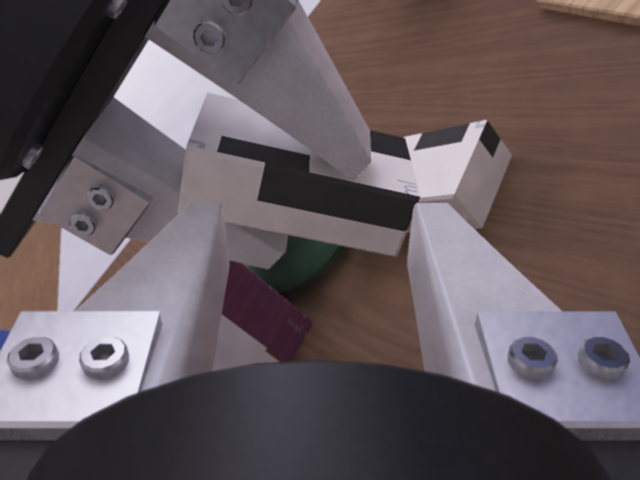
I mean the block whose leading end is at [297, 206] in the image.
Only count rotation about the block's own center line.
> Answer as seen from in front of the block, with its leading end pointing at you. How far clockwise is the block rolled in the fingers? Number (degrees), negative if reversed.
-24
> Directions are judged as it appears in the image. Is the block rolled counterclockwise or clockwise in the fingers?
counterclockwise
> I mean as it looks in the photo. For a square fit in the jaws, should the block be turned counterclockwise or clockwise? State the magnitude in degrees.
24° clockwise
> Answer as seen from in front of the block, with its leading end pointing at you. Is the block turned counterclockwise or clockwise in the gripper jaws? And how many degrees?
24° counterclockwise
